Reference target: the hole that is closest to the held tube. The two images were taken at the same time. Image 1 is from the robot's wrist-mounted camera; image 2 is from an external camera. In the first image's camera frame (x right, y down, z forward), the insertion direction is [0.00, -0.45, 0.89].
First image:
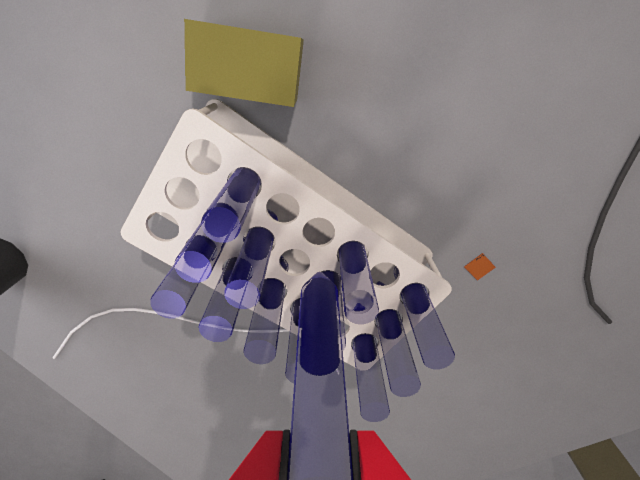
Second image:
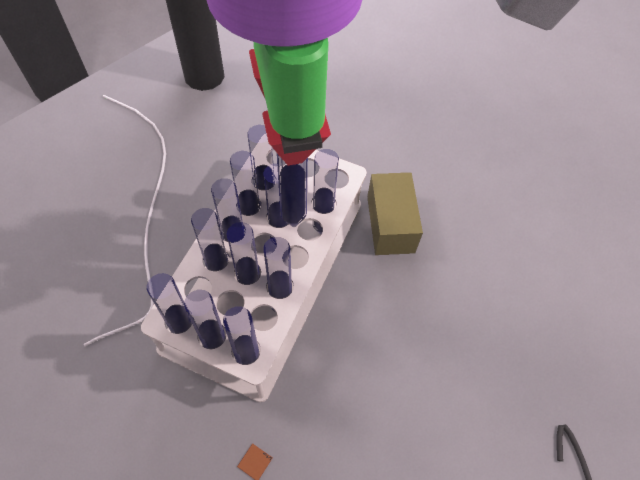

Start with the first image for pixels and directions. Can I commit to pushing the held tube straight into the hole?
Yes. It's lined up and straight, so slide it straight in.

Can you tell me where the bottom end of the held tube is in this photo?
(319, 275)

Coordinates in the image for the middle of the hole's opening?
(318, 232)

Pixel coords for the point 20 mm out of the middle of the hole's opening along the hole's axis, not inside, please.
(318, 246)

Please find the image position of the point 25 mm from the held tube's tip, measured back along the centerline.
(319, 301)

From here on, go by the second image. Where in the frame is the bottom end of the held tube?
(293, 224)

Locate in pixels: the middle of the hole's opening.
(295, 256)

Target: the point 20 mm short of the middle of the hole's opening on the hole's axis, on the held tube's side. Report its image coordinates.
(295, 245)

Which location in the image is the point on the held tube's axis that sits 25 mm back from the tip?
(293, 206)

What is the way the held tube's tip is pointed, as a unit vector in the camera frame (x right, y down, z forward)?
[-0.02, 0.50, 0.87]

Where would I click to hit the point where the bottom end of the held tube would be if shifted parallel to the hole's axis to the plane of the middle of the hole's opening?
(294, 257)

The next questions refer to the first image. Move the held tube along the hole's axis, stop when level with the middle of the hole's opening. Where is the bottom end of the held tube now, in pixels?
(319, 233)
